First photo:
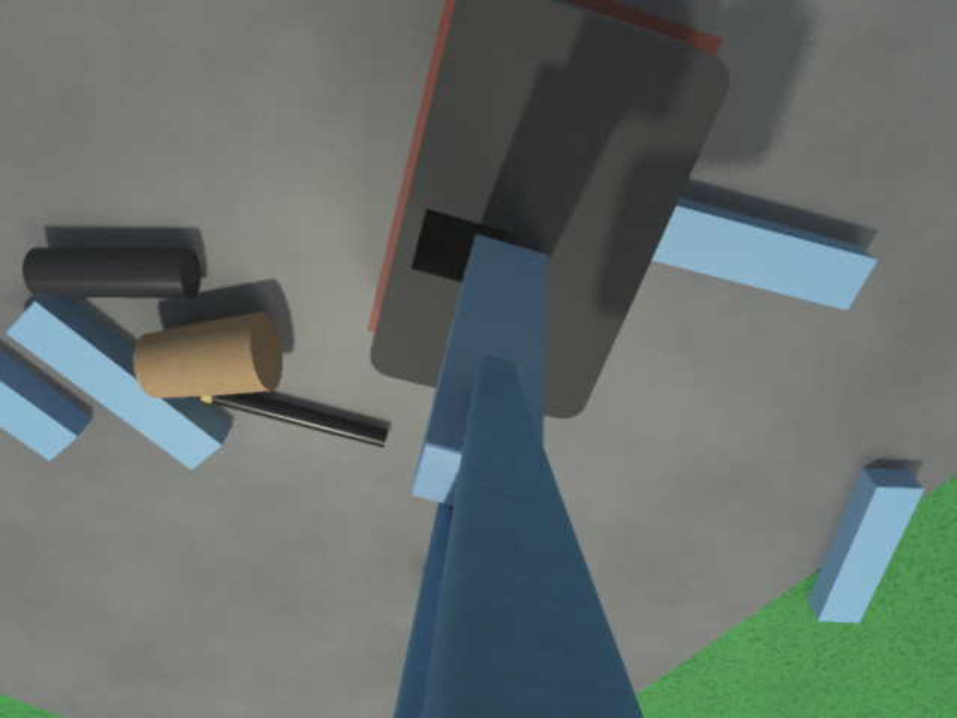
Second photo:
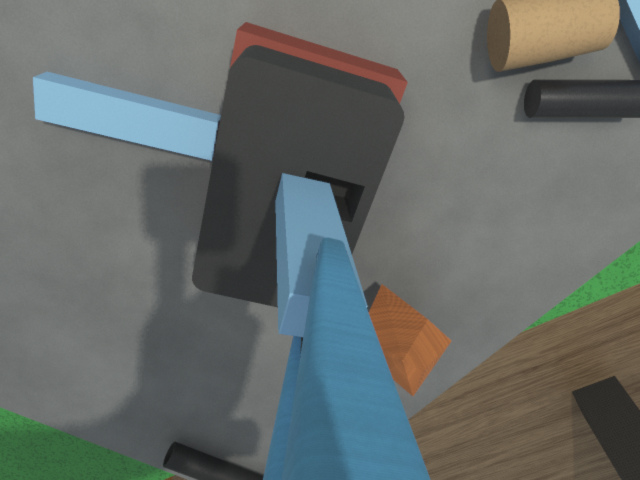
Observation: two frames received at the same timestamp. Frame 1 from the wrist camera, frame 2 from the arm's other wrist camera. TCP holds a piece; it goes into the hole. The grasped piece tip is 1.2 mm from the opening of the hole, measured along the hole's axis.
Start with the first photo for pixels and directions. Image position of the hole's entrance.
[463, 251]
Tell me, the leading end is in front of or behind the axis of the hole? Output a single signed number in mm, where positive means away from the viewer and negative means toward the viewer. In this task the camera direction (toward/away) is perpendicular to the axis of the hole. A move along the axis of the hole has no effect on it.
+3.0
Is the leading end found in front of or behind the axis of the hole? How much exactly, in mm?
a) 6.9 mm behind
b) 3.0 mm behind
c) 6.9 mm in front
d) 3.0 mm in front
b
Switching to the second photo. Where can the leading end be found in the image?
[302, 192]
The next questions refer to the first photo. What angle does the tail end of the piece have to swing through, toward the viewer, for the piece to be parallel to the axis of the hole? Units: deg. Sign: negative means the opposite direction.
+3
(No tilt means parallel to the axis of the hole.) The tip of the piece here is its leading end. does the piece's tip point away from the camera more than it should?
no
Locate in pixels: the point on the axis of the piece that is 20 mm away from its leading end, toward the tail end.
[500, 301]
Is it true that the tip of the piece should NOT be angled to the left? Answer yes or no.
no
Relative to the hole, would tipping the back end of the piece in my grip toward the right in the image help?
Yes
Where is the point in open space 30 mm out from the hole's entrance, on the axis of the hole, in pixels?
[459, 302]
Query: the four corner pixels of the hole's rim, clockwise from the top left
[426, 208], [517, 234], [498, 292], [410, 268]
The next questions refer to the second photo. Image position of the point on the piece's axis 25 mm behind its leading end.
[306, 219]
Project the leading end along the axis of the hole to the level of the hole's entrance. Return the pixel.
[302, 190]
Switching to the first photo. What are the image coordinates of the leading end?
[505, 264]
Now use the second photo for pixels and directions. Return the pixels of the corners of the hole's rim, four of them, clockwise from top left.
[306, 170], [365, 186], [351, 222], [295, 208]
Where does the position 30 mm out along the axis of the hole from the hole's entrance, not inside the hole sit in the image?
[332, 235]
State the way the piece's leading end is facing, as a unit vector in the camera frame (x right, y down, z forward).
[-0.09, -0.47, 0.88]
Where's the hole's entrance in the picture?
[329, 197]
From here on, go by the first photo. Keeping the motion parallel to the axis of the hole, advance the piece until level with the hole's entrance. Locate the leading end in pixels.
[505, 262]
